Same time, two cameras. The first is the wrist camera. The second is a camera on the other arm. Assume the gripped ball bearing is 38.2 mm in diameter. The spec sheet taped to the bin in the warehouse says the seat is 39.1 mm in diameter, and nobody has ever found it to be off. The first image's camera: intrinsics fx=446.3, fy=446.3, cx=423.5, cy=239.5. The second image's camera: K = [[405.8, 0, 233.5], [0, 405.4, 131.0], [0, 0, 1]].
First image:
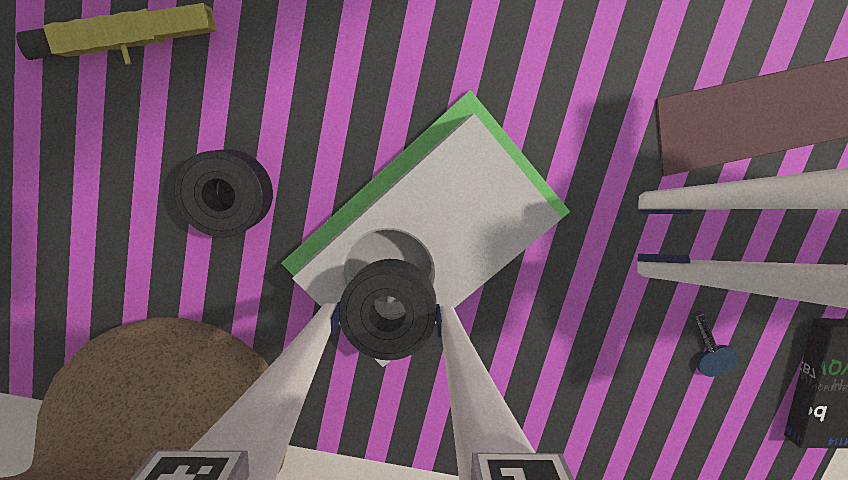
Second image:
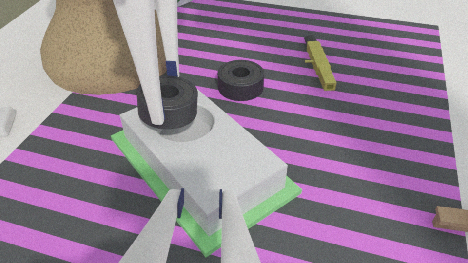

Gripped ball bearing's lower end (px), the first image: [391, 303]
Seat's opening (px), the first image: [388, 273]
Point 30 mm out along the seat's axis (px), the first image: [383, 299]
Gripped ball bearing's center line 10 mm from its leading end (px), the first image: [388, 310]
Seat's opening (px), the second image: [184, 120]
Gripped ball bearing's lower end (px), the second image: [167, 110]
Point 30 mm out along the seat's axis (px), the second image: [180, 83]
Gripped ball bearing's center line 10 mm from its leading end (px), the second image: [167, 98]
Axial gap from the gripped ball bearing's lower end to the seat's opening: 9.3 mm
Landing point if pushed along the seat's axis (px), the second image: [169, 121]
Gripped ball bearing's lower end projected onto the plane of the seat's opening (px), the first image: [392, 295]
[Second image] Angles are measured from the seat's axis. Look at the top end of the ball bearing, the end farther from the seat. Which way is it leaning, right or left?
Right
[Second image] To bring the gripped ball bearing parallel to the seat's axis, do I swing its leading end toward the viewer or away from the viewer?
Away
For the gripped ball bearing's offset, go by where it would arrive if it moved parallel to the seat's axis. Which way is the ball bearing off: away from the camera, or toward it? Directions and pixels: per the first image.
away
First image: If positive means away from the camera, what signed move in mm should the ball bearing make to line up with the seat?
-9.5 mm
